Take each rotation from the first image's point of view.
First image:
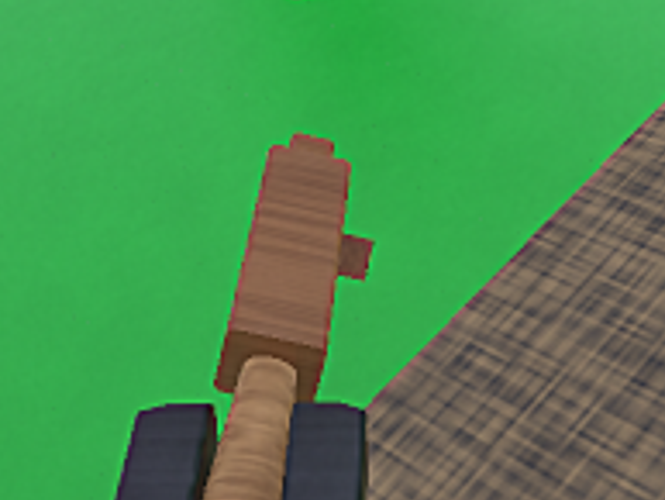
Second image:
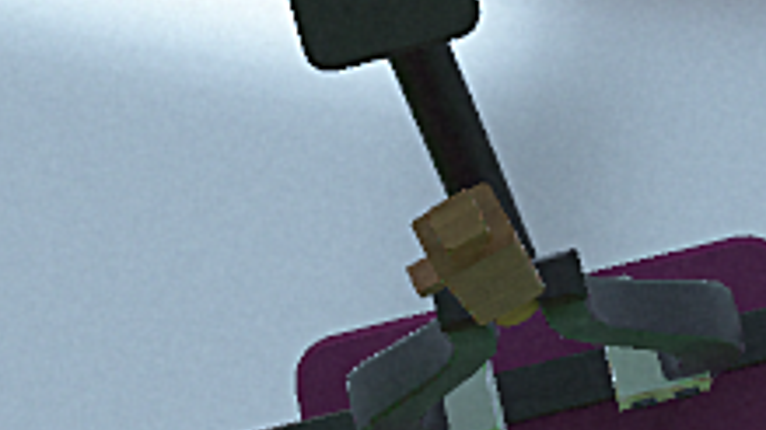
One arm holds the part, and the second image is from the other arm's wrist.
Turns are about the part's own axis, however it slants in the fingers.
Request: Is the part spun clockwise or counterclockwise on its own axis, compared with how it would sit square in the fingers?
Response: clockwise

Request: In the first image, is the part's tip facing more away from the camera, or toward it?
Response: away
